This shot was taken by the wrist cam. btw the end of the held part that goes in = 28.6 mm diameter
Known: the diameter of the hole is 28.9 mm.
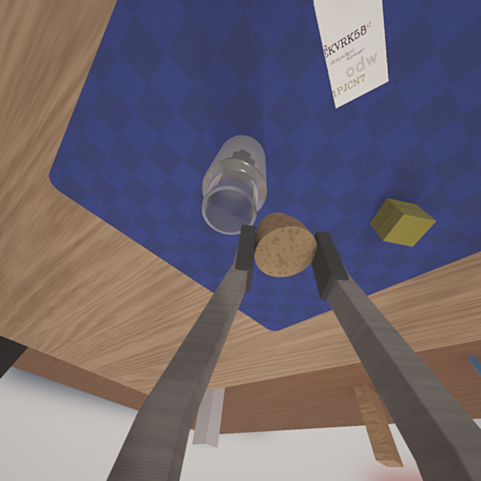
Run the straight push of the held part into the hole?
No. Swing the held part's back end 8.6° left and 4.8° farther from the camera, pivoting on its leading end. Move the held part 27.7 mm left and 6.0 mm closer to the camera. Then slide it straight in.
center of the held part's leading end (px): (275, 229)
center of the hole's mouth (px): (229, 212)
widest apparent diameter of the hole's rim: 49 px
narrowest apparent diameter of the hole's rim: 42 px
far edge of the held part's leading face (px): (273, 244)
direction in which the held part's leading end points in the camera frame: [-0.07, -0.55, 0.84]
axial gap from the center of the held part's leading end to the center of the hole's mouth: 5.6 mm
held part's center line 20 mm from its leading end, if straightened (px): (277, 252)
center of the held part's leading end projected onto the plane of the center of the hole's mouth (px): (274, 224)
